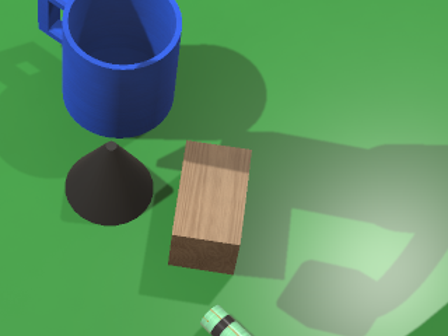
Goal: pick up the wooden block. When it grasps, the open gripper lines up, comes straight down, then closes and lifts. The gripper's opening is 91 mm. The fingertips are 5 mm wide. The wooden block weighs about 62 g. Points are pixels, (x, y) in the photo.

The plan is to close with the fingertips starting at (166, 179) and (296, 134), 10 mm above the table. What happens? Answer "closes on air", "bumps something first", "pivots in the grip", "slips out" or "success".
slips out
